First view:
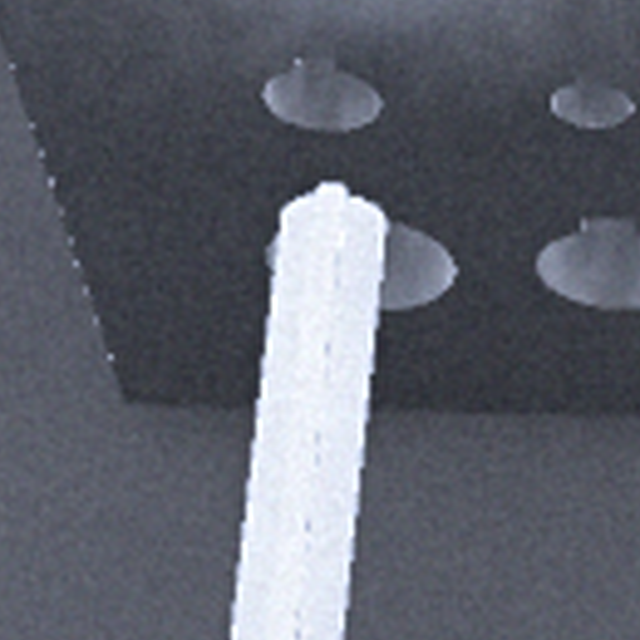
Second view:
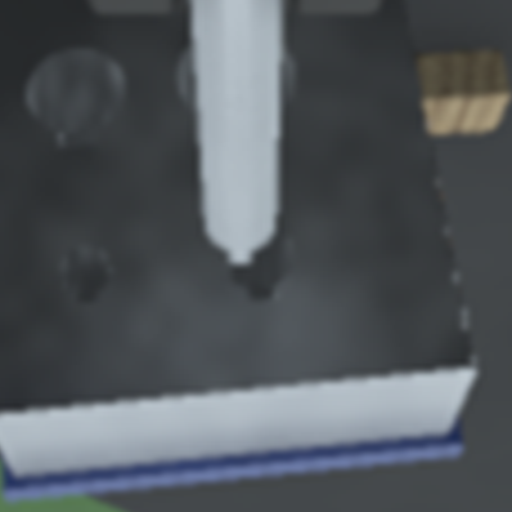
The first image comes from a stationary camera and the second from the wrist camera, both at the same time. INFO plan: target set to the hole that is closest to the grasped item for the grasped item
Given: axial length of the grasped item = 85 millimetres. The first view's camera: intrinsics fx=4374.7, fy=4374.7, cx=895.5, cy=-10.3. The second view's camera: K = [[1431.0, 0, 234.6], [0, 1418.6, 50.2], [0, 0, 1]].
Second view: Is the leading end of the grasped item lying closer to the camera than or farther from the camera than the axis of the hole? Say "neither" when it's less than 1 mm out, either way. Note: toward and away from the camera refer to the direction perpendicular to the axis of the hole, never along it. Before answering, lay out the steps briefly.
The second view: tip at (240, 222), hole at (257, 254)
The first view: tip at (334, 215), hole at (322, 99)
Let g be the gap along the axis, d the offset away from the second view's camera, and s the offset to the right in the second view
s ≈ -2.6 mm
In the second view it looks 4.7 mm out along the axis: 0.38 g + 0.93 d + 0.01 s = 4.7
In the first view it looks 11.0 mm out along the axis: 0.85 g + 0.52 d + 0.04 s = 11.0
Solving: g = 13.3 mm, d = -0.3 mm
Answer: neither
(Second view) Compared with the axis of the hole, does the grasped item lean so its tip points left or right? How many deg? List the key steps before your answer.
Tip at (240, 222)
50 mm back along its center line: (237, 38)
If it were straight, that would be at (240, 52)
The difference has a component of 3.3 px left
At about 8.5 px/mm, that's 3.3 / 8.5 = 0.4 mm
Its back end leans asin(0.4 / 50) = 0° that way
Answer: 0 deg
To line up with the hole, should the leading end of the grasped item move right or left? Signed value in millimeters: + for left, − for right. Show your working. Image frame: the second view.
Tip at (240, 222), hole at (257, 254)
Gap along the axis ≈ 13.2 mm
Pushed straight in, it lands at (240, 256)
Its miss has a component of 16.8 px left
Scale that way ≈ 6.43 px/mm
Offset = 16.8 / 6.43 = 2.6 mm
Answer: -2.6
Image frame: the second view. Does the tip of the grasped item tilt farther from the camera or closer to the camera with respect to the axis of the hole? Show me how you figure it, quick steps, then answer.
Tip at (240, 222)
50 mm back along its center line: (237, 38)
If it were straight, that would be at (240, 52)
The difference has a component of 14.7 px farther from the camera
At about 7.25 px/mm, that's 14.7 / 7.25 = 2.0 mm
Its back end leans asin(2.0 / 50) = 2° that way, so its tip points closer to the camera
Answer: closer
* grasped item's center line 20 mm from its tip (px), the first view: (313, 400)
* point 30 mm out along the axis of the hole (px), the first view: (288, 365)
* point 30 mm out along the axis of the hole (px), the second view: (259, 172)
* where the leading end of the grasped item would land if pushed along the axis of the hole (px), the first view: (348, 100)
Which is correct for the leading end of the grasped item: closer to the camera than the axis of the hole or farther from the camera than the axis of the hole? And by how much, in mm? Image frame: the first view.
0.5 mm closer
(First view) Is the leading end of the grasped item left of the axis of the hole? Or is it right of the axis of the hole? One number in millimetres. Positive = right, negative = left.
2.6
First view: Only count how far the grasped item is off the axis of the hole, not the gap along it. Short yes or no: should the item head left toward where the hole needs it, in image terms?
Yes
